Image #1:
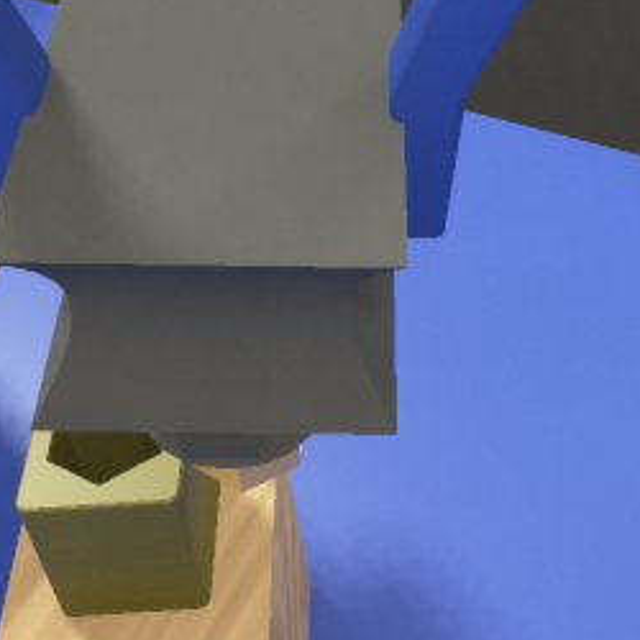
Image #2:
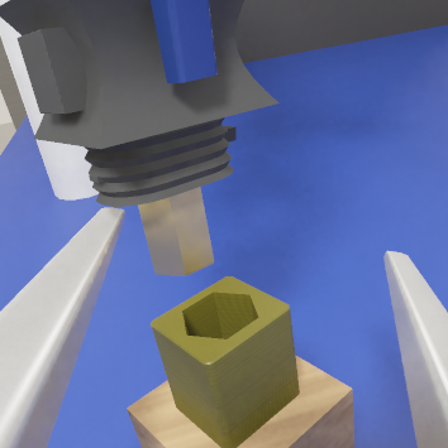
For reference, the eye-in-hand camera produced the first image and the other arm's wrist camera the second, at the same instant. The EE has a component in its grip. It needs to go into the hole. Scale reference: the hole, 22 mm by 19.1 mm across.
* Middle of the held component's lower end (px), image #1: [246, 438]
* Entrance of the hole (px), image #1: [109, 428]
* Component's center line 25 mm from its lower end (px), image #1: [238, 343]
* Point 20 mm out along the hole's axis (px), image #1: [82, 349]
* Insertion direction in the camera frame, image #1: [0.07, 0.79, 0.62]
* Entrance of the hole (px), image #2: [219, 314]
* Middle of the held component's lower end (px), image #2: [184, 262]
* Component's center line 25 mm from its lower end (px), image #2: [167, 182]
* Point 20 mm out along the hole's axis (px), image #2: [205, 249]
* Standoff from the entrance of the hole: 4.0 mm
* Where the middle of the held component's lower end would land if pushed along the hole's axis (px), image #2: [187, 274]
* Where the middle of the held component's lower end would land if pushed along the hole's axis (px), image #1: [250, 453]
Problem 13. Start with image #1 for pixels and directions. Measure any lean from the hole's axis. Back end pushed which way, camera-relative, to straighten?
Away from the camera.
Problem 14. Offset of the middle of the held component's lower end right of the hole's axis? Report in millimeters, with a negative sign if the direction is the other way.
20.6
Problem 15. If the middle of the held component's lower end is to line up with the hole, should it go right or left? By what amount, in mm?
20.6 mm left
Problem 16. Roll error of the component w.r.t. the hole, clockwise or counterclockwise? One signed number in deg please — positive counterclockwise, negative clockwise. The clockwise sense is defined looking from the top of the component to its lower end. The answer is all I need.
-2
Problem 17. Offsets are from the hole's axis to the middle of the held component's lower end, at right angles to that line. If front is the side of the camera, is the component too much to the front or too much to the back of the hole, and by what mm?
Too much to the front, 13.9 mm.
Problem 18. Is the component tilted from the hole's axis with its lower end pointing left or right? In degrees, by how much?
4 degrees left
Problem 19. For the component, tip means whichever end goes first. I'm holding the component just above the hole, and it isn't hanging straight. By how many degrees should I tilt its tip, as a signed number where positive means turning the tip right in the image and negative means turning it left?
4°
